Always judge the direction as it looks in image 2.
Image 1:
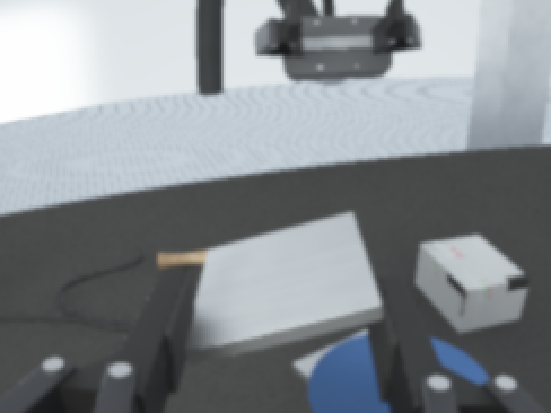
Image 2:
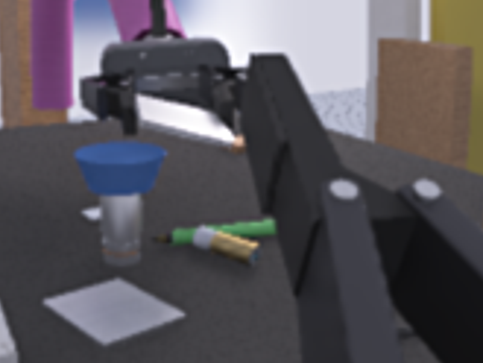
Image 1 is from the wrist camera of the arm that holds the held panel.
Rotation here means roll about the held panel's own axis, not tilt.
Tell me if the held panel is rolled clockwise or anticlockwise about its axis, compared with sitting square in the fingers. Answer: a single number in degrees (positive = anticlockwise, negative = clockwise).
-18
